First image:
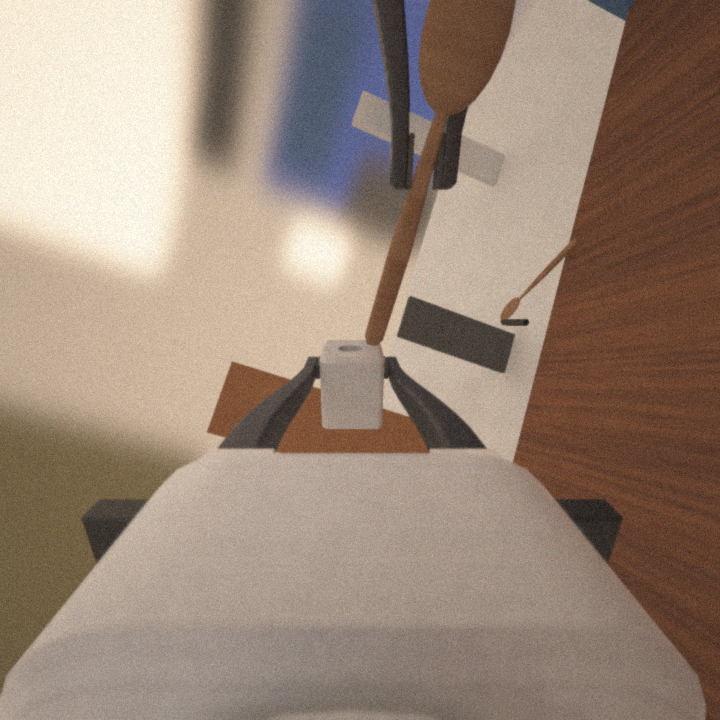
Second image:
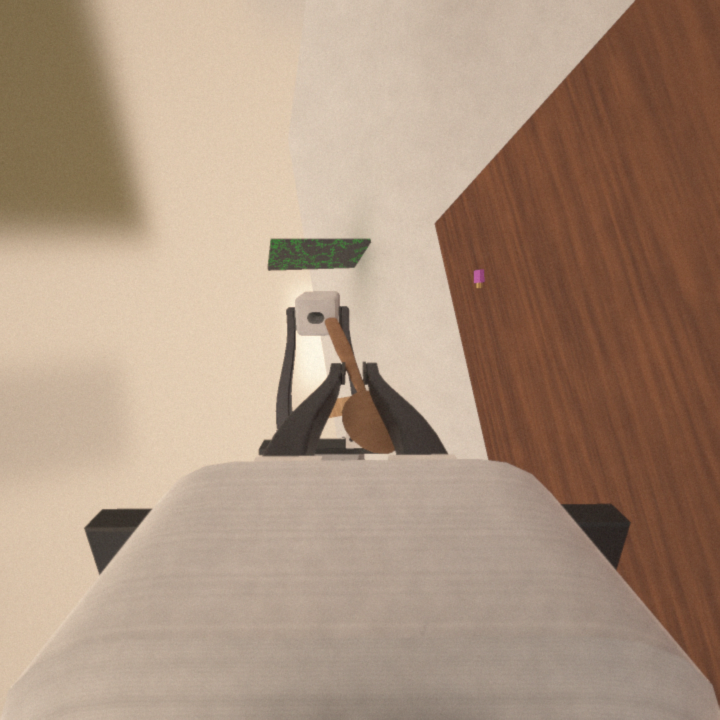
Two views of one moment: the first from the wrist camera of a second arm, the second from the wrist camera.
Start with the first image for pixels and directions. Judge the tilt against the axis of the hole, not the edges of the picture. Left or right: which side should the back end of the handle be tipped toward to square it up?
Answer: Left
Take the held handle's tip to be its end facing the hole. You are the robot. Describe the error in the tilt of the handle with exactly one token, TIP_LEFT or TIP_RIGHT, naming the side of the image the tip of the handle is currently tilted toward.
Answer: TIP_LEFT
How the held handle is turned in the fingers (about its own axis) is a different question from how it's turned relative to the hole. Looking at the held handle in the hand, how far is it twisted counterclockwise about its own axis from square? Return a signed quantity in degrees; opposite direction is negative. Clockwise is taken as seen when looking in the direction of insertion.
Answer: 2.8
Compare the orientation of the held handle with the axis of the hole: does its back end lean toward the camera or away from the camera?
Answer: Toward
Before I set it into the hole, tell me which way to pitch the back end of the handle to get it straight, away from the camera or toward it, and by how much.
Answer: Away from the camera by 11.3°
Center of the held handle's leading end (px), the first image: (372, 343)
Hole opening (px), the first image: (350, 348)
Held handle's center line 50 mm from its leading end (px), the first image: (401, 247)
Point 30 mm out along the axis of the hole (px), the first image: (350, 290)
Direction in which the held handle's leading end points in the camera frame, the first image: [-0.22, 0.80, 0.55]
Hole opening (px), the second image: (315, 317)
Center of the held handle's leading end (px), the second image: (330, 319)
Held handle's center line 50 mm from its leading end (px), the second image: (343, 349)
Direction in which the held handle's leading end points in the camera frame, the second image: [-0.22, -0.47, 0.85]
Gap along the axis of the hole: 2.9 mm
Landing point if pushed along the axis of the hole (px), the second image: (330, 319)
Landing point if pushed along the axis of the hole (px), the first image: (371, 349)
